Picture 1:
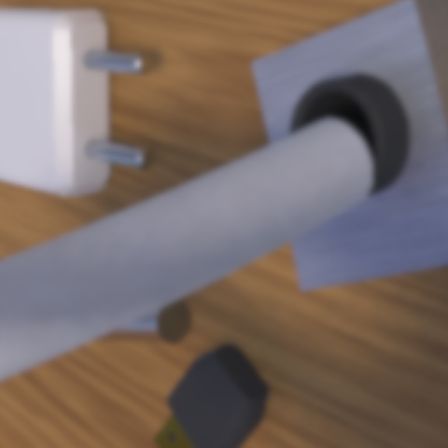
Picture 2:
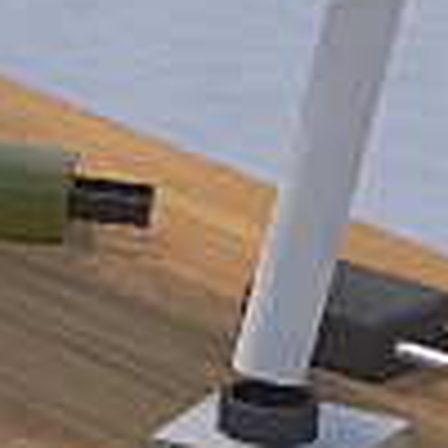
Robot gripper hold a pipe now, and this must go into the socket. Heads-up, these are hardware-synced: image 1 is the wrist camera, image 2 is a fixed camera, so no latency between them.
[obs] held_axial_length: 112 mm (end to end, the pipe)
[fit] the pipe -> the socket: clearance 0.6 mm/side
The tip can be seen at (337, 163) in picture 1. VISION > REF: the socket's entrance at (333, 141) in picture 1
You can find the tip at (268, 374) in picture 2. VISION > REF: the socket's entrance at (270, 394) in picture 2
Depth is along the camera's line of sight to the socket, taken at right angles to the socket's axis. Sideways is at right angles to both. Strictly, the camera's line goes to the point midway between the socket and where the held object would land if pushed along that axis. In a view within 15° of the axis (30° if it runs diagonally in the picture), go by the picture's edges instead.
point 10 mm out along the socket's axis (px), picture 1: (286, 152)
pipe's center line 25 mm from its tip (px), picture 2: (303, 239)
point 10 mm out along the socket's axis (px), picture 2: (276, 341)
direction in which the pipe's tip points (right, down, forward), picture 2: [-0.26, 0.95, 0.18]
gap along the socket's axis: 2 mm
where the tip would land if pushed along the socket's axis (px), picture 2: (266, 387)
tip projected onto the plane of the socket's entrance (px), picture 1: (348, 160)
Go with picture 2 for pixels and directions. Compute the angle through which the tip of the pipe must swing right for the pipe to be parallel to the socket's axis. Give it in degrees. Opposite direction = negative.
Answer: 8
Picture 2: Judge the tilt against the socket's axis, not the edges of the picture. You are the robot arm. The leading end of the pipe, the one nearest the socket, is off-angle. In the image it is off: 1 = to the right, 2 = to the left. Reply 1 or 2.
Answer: 2
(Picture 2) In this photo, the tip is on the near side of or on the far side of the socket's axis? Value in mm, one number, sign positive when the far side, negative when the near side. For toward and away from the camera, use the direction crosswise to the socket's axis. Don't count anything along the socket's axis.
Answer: 4
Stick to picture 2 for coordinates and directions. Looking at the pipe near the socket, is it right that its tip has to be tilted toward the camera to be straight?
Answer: No
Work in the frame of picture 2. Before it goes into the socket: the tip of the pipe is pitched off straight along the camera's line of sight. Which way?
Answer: Toward the lens
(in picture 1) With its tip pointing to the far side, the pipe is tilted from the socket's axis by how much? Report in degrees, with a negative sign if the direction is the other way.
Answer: -5
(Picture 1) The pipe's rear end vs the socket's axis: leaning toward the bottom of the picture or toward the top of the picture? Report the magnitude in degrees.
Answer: 10° down
